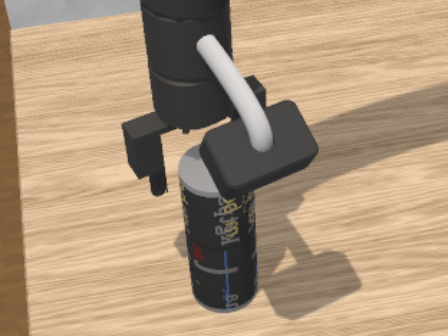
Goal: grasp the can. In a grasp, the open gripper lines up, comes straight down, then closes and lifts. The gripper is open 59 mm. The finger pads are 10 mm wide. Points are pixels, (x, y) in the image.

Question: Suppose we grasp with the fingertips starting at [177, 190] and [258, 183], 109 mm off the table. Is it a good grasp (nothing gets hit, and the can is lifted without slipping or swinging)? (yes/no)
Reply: yes
